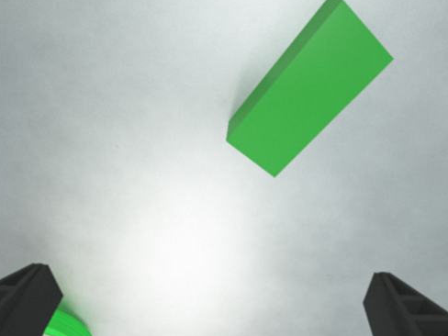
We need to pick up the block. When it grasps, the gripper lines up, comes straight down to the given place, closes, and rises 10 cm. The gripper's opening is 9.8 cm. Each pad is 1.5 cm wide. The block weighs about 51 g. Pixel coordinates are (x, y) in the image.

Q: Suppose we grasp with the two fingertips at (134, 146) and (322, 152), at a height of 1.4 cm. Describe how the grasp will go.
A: It slips out as the fingers close.
